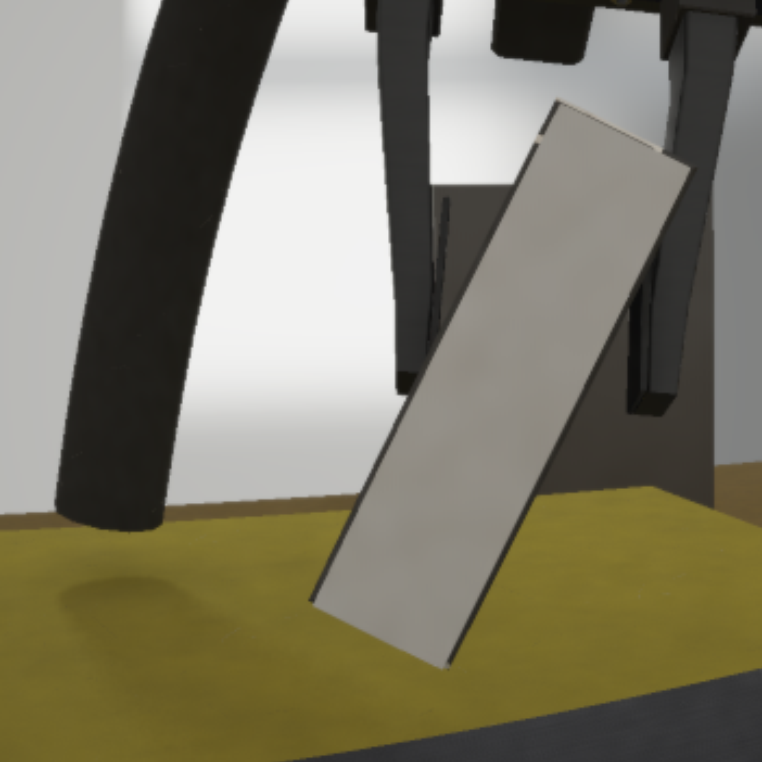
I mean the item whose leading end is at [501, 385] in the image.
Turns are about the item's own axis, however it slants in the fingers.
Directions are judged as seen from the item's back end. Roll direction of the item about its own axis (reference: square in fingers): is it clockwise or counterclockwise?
Counterclockwise
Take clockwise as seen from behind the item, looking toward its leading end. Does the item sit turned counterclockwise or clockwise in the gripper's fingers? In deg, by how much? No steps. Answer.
Counterclockwise, 21°
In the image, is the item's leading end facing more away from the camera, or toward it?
Toward
